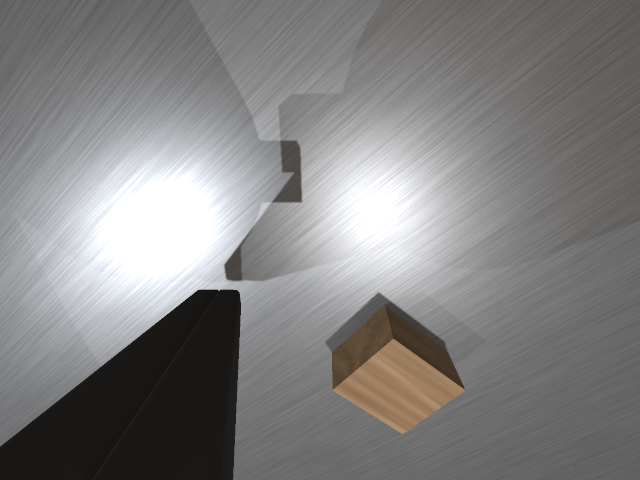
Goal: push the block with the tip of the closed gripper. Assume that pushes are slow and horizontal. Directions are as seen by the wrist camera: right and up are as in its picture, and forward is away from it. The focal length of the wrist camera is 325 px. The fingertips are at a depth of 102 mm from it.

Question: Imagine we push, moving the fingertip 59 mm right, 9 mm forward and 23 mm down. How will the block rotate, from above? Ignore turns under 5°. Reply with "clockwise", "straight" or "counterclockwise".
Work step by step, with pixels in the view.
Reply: The push goes from (220, 296) to (402, 360).
In the view, it goes mostly right.
The center of mass is at (393, 369).
The push's line passes above the center of mass.
Pushing right, above the center of mass, turns it clockwise.
Answer: clockwise

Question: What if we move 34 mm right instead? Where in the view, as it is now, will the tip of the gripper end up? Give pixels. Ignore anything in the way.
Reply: (328, 296)

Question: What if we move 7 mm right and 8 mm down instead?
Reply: (241, 321)

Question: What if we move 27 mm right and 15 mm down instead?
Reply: (308, 345)

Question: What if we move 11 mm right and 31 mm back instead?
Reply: (225, 321)
